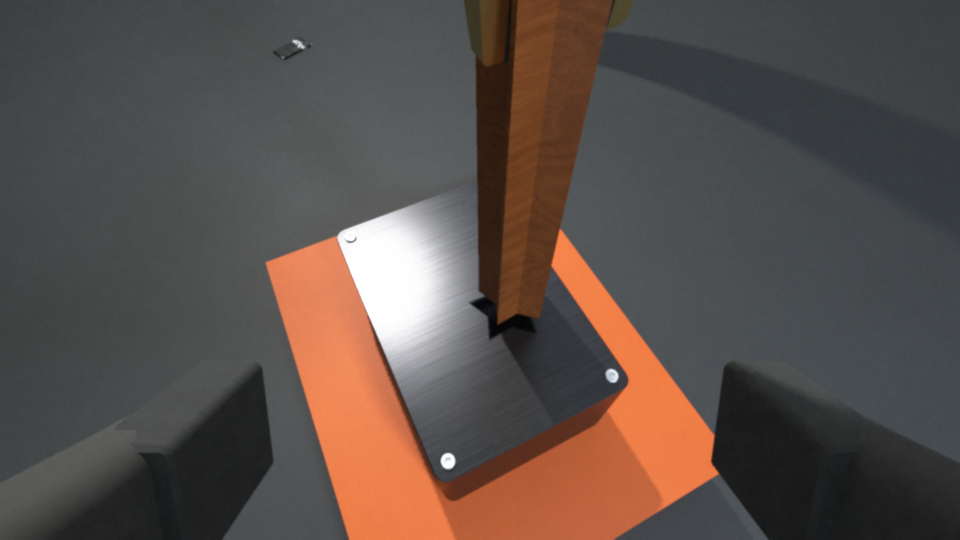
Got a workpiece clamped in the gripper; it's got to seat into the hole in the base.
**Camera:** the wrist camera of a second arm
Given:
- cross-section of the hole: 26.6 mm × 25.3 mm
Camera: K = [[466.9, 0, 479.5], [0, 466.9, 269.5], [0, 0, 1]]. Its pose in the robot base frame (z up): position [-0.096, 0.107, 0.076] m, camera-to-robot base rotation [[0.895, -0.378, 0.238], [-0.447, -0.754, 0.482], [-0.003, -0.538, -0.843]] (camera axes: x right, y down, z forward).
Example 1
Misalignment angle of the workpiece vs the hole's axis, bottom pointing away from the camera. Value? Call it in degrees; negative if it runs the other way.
0
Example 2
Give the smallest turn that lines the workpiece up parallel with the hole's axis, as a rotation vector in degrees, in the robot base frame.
[0, 0, 0]
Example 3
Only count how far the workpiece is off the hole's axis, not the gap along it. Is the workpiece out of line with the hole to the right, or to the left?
right
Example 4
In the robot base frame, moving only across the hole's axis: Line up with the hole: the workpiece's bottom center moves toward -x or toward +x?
-x
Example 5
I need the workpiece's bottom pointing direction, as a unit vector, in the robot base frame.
[0.00, 0.00, -1.00]
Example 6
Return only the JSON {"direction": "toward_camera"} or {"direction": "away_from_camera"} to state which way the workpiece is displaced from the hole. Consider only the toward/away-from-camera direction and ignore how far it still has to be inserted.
{"direction": "away_from_camera"}
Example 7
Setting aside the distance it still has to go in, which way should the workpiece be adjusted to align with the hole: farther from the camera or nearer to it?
Nearer
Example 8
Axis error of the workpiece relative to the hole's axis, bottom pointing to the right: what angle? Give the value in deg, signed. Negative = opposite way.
0
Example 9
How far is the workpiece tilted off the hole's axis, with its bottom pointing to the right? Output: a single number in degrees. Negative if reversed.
0
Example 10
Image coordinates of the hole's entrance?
[507, 307]
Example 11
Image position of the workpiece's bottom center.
[513, 296]
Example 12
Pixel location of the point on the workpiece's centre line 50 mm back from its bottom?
[523, 208]
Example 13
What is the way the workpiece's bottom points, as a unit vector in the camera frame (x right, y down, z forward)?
[0.00, 0.54, 0.84]
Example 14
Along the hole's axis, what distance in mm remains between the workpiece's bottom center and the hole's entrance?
5.2 mm
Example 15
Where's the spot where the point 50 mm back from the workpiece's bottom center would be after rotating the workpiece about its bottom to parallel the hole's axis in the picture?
[523, 208]
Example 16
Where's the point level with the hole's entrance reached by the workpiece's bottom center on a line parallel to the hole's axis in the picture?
[512, 303]
